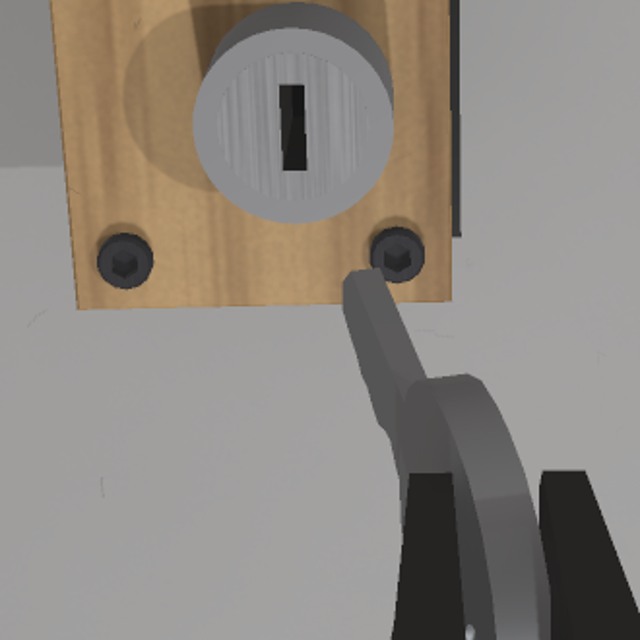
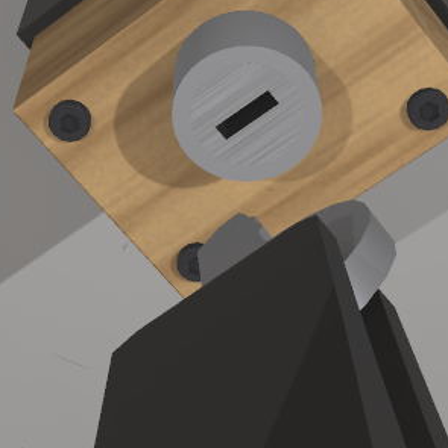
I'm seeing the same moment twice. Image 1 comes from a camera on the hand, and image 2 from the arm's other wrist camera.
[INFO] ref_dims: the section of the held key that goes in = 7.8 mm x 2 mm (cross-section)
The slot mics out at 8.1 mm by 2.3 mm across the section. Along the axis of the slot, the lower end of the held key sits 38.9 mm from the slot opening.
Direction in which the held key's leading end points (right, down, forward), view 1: [-0.22, -0.54, 0.82]
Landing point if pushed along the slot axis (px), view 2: [228, 68]
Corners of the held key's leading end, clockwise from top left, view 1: [342, 282], [370, 278], [370, 306], [342, 310]
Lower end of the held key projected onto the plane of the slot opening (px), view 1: [362, 147]

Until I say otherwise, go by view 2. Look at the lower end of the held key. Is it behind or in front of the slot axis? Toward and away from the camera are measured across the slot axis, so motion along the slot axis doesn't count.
In front

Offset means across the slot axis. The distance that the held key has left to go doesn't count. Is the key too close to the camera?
Yes.
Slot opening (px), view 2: [246, 115]

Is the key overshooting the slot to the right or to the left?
left

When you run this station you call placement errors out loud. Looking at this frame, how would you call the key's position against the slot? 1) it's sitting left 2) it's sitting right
1
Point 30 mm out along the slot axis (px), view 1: [274, 230]
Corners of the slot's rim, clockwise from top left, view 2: [214, 126], [268, 89], [279, 103], [226, 139]
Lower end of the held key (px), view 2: [235, 228]
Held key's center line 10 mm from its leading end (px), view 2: [241, 251]

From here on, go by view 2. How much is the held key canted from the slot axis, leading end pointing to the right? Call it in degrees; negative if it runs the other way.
-3

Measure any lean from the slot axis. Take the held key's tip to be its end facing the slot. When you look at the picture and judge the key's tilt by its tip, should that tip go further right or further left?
The tip should go further right.

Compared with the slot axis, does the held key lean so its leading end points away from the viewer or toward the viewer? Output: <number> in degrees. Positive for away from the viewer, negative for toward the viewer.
+18

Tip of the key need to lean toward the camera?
Yes
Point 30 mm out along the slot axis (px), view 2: [254, 237]
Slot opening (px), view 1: [293, 127]
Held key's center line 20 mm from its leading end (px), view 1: [424, 463]
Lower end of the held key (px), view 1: [356, 294]

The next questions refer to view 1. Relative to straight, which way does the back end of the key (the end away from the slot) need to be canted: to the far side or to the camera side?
Camera side

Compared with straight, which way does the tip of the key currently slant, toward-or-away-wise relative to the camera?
Toward the camera
